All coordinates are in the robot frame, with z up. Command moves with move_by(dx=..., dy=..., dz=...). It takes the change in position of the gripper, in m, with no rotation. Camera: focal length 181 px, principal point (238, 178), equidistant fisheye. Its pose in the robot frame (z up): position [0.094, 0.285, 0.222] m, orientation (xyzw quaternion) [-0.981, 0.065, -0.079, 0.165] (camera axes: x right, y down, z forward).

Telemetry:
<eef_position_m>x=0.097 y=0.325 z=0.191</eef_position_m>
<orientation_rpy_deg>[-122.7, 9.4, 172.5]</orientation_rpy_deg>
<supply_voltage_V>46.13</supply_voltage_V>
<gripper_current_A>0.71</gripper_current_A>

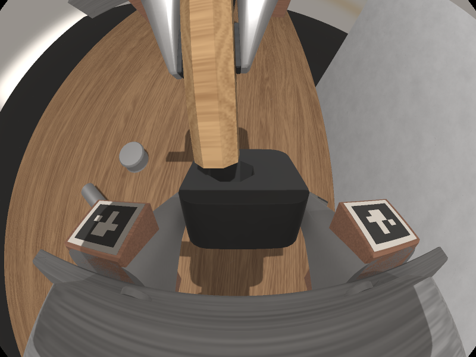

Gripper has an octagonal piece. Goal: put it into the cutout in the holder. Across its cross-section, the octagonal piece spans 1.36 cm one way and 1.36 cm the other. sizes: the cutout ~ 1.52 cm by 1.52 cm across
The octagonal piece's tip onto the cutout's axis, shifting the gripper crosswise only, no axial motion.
move_by(dx=0.004, dy=0.000, dz=0.000)
